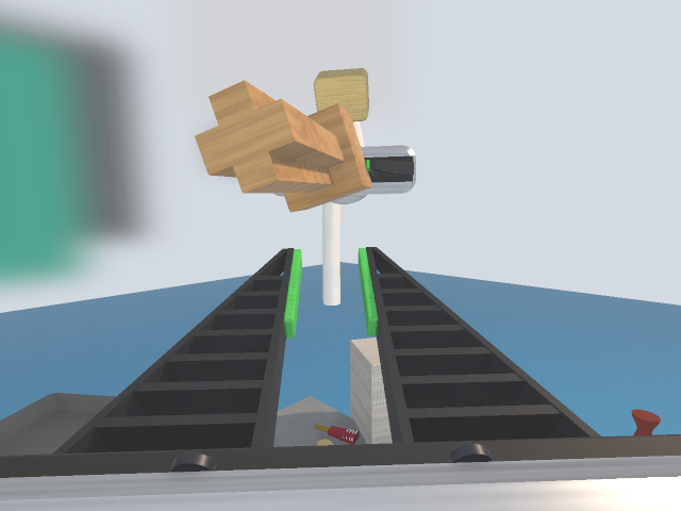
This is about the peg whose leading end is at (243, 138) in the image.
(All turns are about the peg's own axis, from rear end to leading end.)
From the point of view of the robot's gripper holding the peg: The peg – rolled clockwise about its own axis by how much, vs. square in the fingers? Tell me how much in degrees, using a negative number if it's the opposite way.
17
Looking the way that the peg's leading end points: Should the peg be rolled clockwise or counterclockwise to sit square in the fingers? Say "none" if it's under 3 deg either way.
Counterclockwise
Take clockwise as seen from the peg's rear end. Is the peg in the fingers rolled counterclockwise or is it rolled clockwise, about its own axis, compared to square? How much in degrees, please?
Clockwise, 17 deg
